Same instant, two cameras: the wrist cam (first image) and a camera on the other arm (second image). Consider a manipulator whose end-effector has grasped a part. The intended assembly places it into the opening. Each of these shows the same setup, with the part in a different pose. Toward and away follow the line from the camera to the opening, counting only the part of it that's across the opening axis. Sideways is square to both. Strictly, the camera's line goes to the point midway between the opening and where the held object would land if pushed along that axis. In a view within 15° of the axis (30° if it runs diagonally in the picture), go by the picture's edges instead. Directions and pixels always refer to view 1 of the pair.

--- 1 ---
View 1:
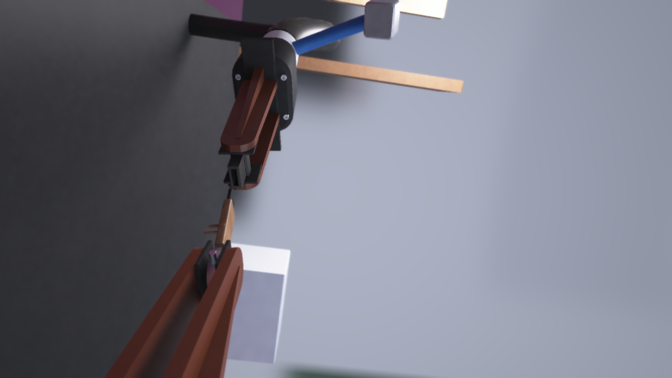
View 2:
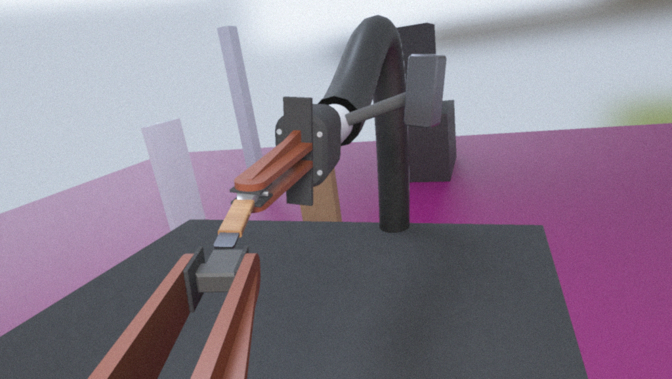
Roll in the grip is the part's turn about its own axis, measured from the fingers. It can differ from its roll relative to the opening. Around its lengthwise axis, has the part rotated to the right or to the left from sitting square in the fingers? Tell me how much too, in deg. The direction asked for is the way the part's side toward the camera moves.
0°
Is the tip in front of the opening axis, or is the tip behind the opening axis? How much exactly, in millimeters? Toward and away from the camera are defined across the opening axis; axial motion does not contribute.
5.5 mm behind
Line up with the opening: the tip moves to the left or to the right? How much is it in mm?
1.5 mm left
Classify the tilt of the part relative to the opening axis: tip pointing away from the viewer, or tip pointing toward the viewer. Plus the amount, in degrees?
4° away
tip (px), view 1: [231, 194]
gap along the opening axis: 8.9 mm

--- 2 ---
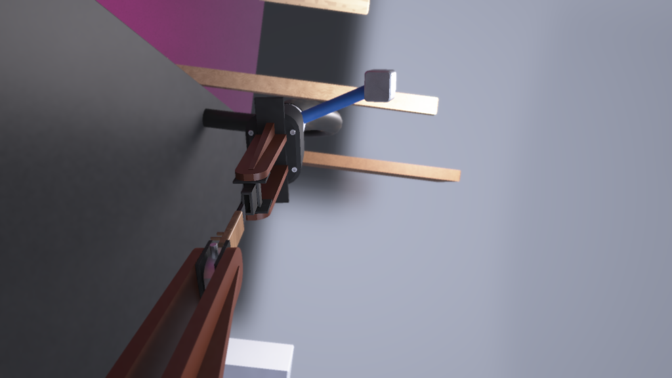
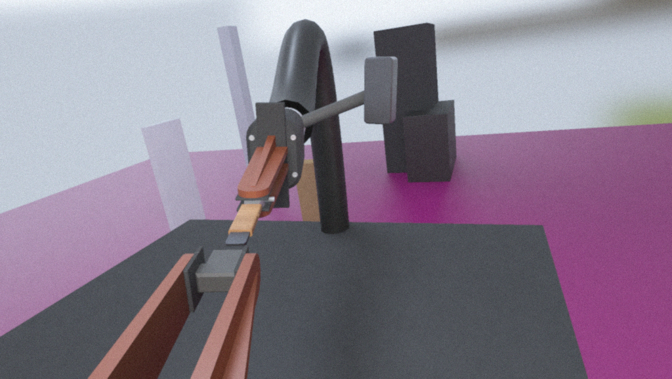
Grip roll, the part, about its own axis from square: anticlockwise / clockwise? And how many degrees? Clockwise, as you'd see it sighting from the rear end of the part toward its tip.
0°
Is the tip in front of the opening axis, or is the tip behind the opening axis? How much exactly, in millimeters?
0.0 mm
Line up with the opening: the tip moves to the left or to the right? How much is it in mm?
0.0 mm
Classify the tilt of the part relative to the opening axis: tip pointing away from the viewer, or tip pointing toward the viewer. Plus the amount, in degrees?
0°
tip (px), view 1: [243, 211]
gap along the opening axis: 10.4 mm

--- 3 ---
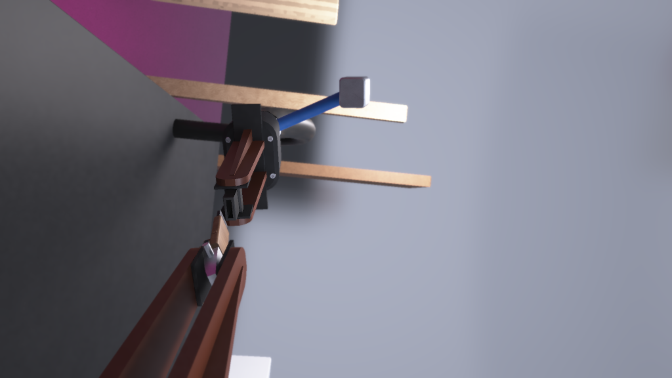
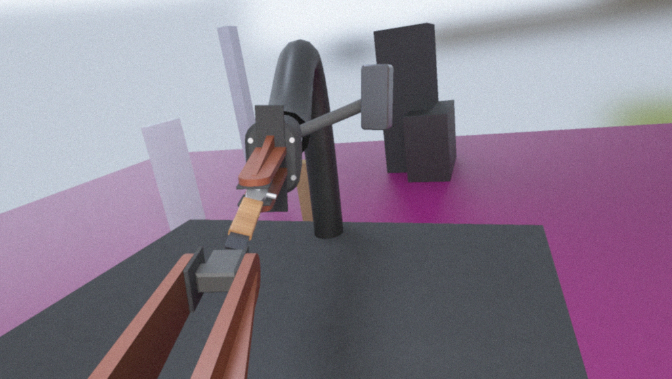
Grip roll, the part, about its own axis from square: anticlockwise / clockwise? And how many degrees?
17° anticlockwise
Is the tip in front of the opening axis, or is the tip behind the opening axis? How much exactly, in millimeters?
1.7 mm behind
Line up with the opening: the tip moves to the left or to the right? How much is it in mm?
2.0 mm right
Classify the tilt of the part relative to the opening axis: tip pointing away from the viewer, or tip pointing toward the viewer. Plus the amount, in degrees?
5° away
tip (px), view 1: [222, 217]
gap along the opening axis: 10.2 mm

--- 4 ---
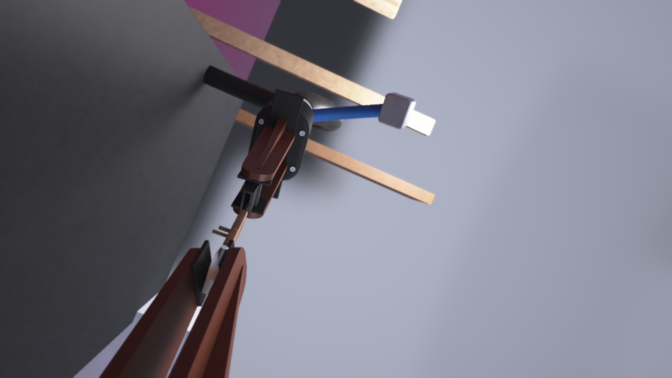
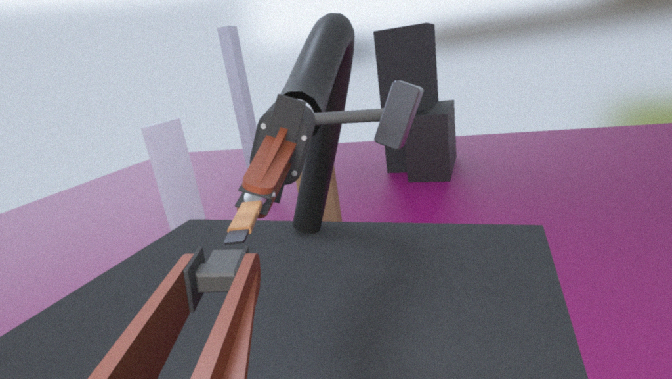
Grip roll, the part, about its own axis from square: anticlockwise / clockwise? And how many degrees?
23° clockwise
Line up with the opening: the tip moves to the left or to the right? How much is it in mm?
2.0 mm left
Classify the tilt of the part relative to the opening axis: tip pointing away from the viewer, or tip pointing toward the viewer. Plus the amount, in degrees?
1° away
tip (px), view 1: [246, 209]
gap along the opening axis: 8.5 mm

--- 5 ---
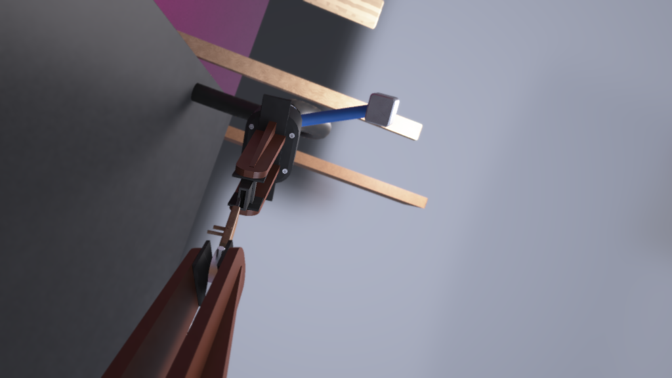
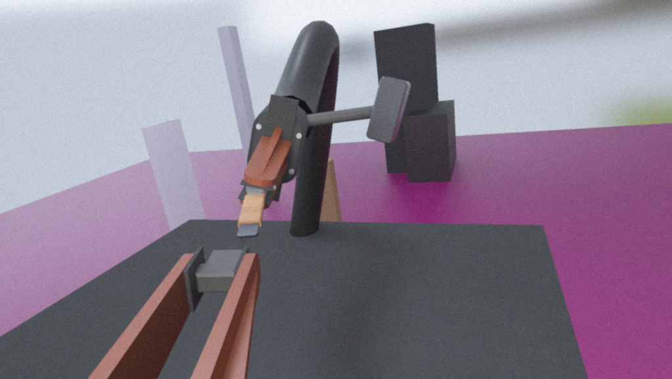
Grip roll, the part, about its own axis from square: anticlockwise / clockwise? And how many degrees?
16° clockwise
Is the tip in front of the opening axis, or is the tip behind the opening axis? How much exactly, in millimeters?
4.7 mm in front
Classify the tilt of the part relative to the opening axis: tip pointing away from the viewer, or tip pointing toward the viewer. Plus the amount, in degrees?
3° toward
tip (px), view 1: [238, 204]
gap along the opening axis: 17.9 mm
